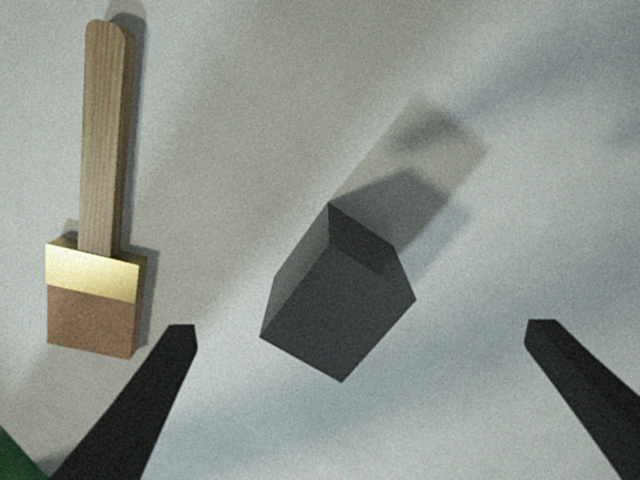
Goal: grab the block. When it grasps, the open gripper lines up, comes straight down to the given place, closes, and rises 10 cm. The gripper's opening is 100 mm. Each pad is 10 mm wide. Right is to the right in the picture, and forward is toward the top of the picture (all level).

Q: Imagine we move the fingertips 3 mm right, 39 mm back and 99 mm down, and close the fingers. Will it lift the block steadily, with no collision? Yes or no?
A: Yes

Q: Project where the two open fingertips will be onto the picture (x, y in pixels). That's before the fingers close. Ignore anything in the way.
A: (261, 288) and (434, 286)

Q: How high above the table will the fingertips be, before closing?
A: 17 mm

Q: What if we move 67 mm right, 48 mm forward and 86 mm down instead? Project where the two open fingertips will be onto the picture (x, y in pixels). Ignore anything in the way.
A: (384, 137) and (602, 133)

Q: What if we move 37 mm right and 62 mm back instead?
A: (316, 477) and (593, 475)

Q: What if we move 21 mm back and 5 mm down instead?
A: (208, 377) and (505, 374)

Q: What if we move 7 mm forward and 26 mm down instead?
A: (216, 274) and (494, 269)

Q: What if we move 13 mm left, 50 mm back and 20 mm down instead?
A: (194, 408) and (445, 406)

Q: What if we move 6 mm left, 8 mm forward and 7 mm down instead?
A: (180, 301) and (500, 296)

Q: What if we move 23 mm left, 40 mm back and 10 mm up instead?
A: (130, 458) and (444, 455)

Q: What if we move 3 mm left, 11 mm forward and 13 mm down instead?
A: (196, 284) and (505, 280)
